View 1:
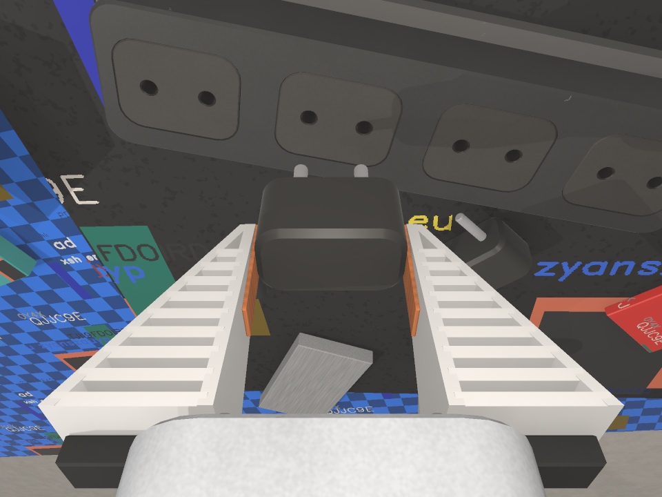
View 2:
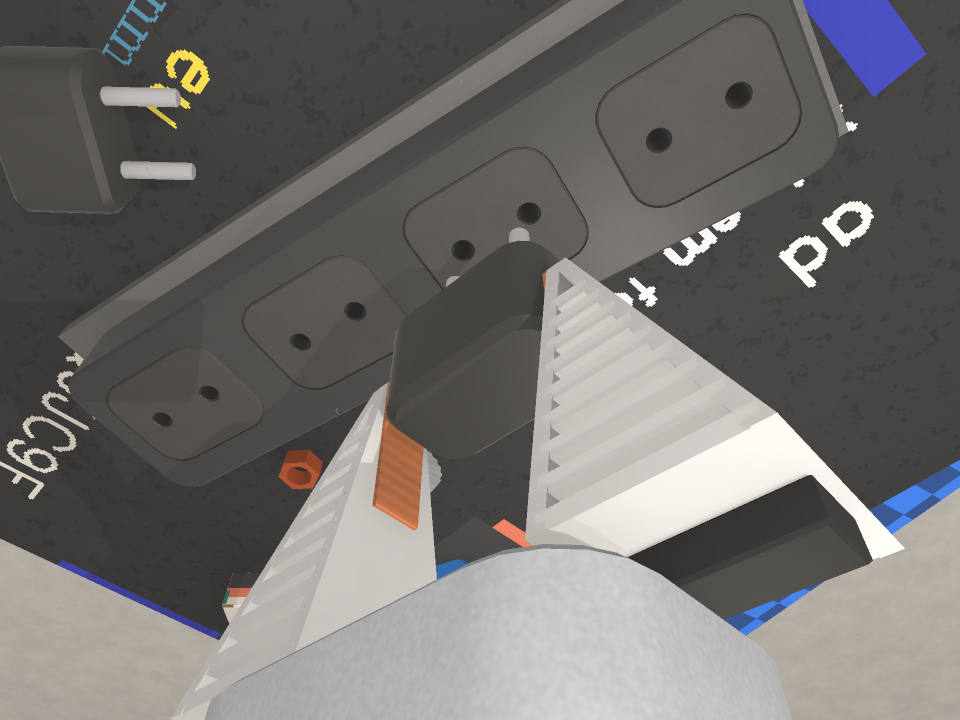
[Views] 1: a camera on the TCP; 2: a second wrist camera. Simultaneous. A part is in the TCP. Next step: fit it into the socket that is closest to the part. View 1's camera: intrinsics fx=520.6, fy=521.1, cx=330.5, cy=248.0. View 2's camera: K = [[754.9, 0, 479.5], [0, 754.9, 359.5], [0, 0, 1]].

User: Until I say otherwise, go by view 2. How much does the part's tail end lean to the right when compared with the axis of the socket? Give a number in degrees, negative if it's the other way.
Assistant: 1

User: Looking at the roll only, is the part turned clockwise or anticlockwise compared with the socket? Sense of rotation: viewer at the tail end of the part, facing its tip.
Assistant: anticlockwise

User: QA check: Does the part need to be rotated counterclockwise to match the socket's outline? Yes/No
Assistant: No

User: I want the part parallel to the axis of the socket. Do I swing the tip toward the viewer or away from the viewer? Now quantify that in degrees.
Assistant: away, 7°

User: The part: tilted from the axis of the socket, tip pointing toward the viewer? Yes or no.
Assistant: yes

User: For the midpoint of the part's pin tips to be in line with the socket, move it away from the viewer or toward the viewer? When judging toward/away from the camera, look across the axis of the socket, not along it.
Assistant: away

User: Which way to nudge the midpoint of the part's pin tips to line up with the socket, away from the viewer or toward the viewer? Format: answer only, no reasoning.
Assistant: away

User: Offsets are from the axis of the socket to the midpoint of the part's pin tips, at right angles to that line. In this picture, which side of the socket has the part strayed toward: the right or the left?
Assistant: It has strayed toward the left.
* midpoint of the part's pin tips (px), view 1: (331, 169)
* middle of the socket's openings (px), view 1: (336, 123)
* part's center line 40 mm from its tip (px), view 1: (331, 255)
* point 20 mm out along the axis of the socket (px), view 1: (332, 160)
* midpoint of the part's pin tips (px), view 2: (486, 259)
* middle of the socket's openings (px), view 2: (495, 232)
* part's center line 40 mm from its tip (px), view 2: (487, 385)
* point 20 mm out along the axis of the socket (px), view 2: (495, 272)
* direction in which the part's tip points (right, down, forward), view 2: [0.00, -0.68, 0.73]
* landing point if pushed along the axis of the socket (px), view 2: (487, 220)
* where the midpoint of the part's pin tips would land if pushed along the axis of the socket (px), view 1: (334, 132)
